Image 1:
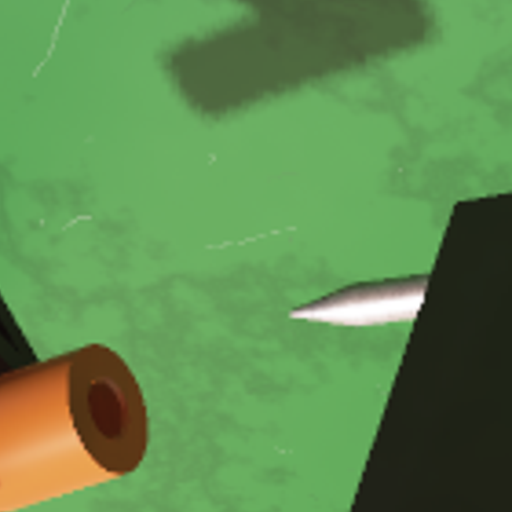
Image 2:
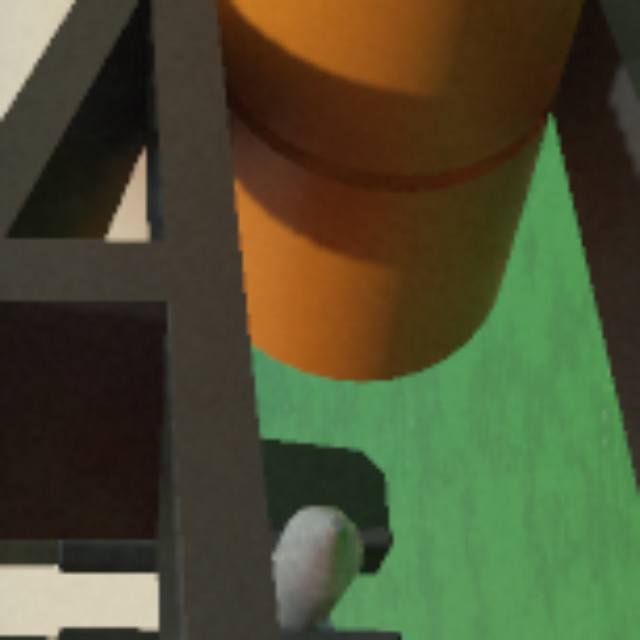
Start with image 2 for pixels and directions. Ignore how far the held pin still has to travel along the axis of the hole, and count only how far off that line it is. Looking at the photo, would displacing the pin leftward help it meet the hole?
Yes
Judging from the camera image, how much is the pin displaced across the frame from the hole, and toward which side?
2.4 mm toward the right
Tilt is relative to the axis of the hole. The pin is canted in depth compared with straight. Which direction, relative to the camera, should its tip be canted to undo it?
Away from the camera
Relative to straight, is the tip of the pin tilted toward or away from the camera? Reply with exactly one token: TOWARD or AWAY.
TOWARD
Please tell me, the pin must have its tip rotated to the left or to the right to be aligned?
To the left.
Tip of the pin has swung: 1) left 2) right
2
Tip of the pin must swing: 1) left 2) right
1
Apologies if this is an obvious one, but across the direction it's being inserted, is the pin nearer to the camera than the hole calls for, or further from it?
nearer
